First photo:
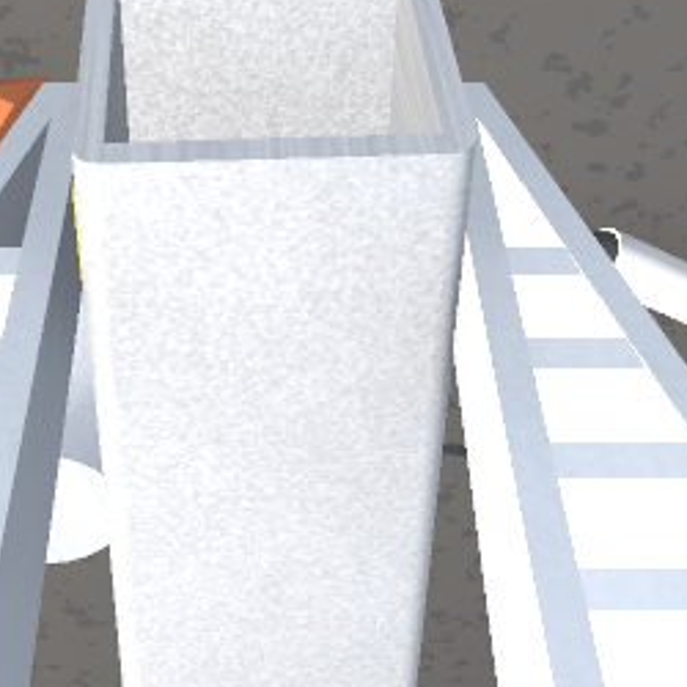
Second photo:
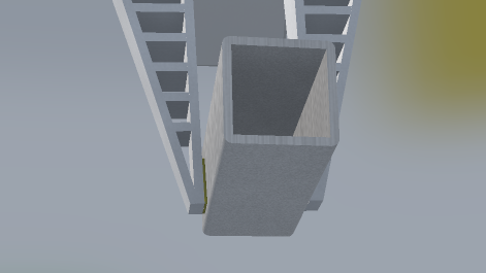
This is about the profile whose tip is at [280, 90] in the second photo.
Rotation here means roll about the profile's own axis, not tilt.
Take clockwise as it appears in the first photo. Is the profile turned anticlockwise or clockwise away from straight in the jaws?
anticlockwise
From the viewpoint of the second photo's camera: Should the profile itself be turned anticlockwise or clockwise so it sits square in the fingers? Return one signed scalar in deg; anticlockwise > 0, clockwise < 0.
3
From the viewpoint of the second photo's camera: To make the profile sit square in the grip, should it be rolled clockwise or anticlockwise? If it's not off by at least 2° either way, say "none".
anticlockwise
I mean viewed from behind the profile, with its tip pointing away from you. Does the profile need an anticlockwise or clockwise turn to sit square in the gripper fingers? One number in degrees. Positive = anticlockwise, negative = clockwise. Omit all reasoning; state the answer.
-3
